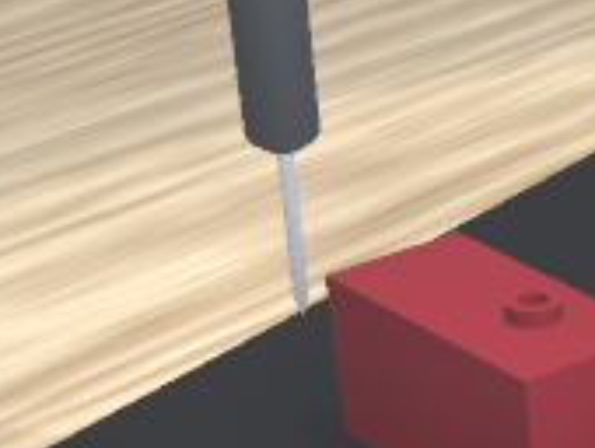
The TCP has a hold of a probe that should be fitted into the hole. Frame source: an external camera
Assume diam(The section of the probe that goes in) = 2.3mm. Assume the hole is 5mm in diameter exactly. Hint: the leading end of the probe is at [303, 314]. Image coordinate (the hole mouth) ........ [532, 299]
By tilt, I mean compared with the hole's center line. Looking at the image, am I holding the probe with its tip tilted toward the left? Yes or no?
Yes
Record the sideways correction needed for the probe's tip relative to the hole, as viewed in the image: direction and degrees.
Right, 1.5°
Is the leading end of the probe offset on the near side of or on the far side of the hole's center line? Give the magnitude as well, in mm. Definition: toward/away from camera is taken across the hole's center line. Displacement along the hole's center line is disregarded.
1 mm to the near side
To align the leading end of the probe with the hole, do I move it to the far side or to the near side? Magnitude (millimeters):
1 mm to the far side
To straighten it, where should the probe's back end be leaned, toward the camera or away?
It should be leaned away from the camera.
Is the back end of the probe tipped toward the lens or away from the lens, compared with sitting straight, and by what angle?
Toward the lens, 18.2°
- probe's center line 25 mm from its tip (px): [288, 185]
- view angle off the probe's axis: 47.7°
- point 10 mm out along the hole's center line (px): [527, 239]
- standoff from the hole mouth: 1 mm
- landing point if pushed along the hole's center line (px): [304, 321]
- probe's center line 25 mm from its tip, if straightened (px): [282, 157]
